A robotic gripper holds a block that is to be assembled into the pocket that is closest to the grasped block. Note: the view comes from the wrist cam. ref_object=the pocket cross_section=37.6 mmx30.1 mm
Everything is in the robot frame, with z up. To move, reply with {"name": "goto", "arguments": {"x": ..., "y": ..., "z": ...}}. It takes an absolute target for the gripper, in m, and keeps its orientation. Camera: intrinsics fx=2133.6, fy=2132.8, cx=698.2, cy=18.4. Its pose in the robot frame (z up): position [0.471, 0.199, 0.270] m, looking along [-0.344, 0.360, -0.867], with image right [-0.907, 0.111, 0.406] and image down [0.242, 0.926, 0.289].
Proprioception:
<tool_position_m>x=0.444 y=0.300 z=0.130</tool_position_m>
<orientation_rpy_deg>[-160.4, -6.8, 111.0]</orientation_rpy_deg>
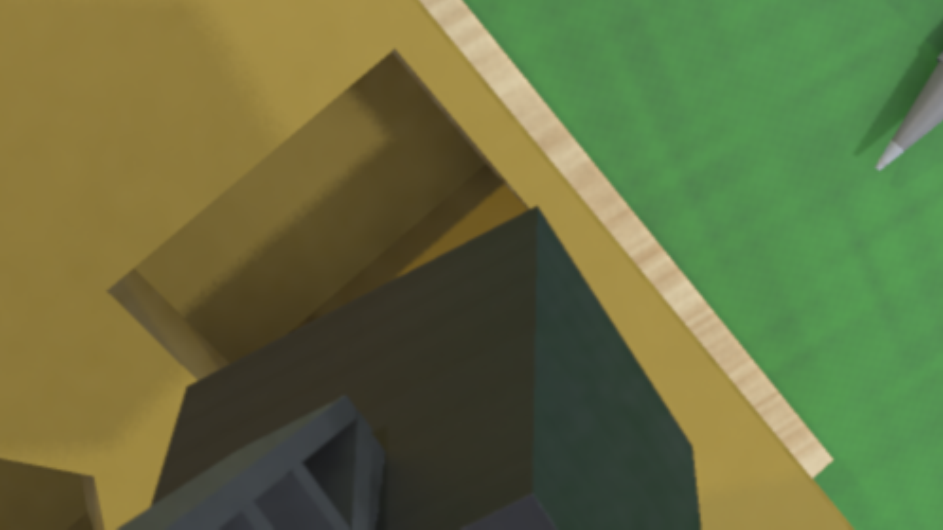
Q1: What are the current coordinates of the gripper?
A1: x=0.444 y=0.300 z=0.130

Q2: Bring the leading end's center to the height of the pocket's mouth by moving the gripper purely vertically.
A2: {"name": "goto", "arguments": {"x": 0.444, "y": 0.300, "z": 0.095}}

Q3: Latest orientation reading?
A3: [-160.4, -6.8, 111.0]
